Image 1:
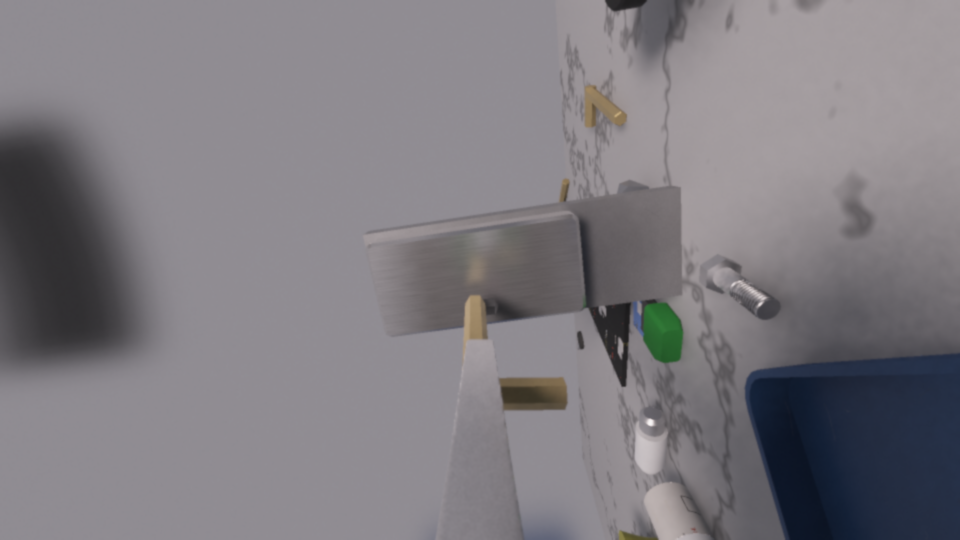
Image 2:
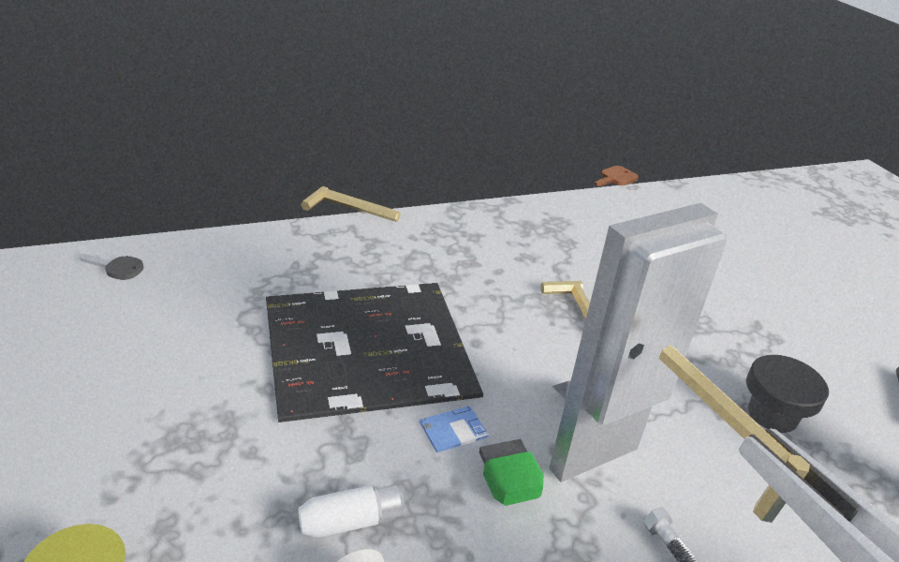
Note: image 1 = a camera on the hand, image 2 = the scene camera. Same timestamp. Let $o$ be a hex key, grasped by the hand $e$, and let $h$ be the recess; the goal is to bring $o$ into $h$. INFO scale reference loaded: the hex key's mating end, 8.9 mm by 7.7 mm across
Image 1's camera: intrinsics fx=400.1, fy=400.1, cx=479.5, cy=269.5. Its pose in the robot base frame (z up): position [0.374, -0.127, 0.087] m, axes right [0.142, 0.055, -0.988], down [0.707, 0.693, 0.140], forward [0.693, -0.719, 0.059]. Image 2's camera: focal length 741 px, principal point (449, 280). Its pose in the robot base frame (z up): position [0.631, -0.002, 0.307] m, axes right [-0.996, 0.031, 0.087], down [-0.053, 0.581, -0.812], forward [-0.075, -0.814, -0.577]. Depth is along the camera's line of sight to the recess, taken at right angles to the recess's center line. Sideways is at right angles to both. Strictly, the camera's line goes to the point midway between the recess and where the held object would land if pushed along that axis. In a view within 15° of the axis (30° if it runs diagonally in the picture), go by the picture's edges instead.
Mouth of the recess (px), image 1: (488, 306)
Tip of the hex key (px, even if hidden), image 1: (475, 303)
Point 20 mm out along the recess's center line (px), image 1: (489, 324)
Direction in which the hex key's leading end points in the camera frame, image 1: [-0.02, -0.28, 0.96]
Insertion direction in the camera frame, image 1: [0.02, -0.28, 0.96]
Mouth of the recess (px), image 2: (636, 351)
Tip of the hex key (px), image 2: (665, 352)
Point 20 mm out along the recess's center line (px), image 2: (666, 379)
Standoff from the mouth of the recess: 10 mm
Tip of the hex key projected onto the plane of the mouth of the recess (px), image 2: (649, 338)
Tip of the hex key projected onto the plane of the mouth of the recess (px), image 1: (475, 295)
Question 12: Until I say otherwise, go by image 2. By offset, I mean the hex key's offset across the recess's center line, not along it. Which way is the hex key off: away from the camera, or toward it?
away
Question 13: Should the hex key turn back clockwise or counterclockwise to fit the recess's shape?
counterclockwise
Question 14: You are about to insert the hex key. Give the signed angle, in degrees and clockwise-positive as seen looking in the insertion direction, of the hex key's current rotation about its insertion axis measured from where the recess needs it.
+9°
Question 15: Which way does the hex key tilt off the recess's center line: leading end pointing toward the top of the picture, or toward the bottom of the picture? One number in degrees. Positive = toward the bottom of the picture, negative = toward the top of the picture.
-2
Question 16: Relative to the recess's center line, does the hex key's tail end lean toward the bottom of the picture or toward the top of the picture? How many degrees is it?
Down, 2°
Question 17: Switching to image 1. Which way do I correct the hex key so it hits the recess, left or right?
right
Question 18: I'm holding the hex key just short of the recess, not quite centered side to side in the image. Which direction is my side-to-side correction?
Rightward.
